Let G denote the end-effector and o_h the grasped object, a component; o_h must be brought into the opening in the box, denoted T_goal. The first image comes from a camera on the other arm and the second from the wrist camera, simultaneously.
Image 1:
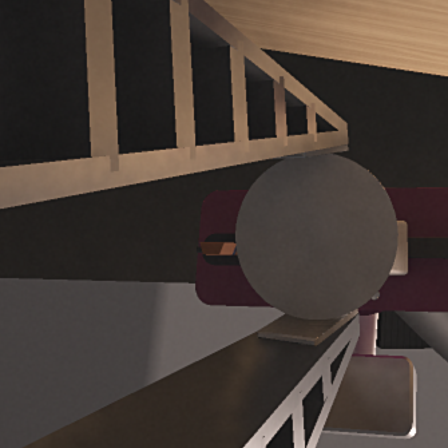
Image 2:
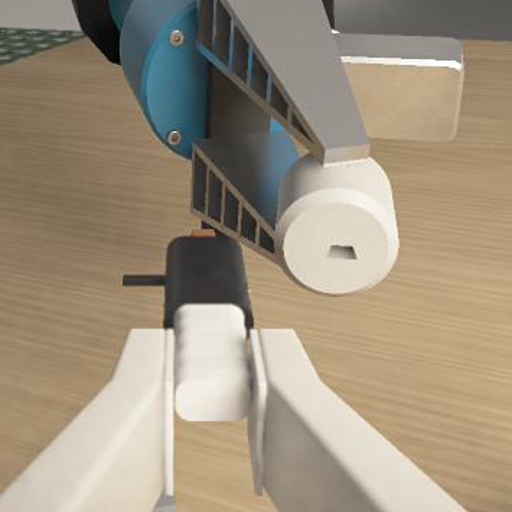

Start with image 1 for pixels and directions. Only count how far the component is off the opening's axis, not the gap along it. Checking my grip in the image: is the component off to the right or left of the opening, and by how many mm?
Left, 31.0 mm
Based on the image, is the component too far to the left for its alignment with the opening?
Yes
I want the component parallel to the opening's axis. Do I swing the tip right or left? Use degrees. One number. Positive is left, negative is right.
-8
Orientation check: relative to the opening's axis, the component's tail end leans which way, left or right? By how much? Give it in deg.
8° right
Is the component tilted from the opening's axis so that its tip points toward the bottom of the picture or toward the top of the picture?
Up
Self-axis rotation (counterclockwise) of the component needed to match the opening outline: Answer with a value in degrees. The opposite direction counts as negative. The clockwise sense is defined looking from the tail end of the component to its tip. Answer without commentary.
0
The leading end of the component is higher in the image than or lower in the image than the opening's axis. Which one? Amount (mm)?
7.8 mm lower
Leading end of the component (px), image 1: x=211, y=248
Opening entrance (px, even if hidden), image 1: x=336, y=218
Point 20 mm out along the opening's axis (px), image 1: x=342, y=213
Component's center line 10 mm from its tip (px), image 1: x=228, y=249
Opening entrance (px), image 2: x=341, y=252
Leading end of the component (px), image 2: x=202, y=235
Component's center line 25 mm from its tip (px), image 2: x=205, y=278
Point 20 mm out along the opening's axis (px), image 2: x=343, y=297
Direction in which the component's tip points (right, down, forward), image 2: [0.00, -0.32, 0.95]
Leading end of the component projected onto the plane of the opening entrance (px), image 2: x=207, y=215
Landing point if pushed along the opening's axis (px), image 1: x=198, y=253
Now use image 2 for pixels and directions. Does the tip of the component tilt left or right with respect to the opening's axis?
Left
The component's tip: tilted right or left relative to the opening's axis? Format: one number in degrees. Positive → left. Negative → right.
7
